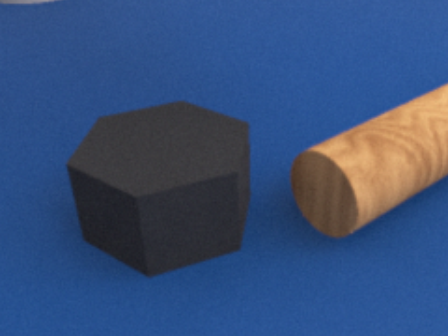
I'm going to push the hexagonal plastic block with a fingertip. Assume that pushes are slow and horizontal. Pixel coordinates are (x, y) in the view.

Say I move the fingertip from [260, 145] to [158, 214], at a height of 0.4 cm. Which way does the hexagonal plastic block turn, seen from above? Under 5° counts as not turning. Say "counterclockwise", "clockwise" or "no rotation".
no rotation
